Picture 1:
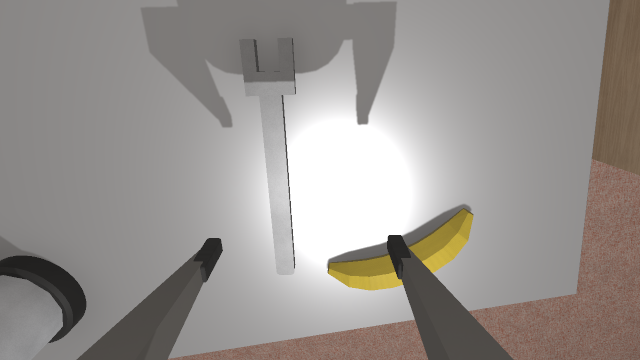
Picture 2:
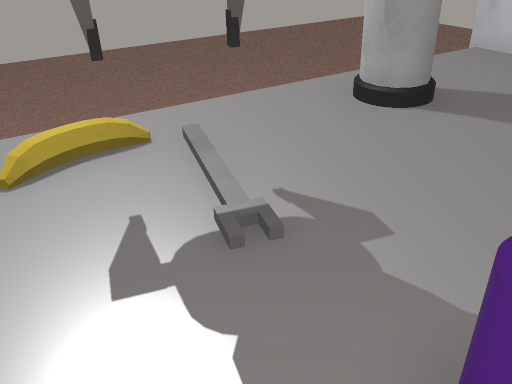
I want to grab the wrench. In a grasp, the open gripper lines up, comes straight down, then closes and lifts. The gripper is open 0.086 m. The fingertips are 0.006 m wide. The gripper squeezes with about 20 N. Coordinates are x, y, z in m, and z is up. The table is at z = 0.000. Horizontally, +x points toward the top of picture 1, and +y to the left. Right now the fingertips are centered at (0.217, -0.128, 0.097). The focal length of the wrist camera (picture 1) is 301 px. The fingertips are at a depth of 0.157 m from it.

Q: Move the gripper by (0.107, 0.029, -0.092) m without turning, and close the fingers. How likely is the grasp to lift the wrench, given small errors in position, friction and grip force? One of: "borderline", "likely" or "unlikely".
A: borderline
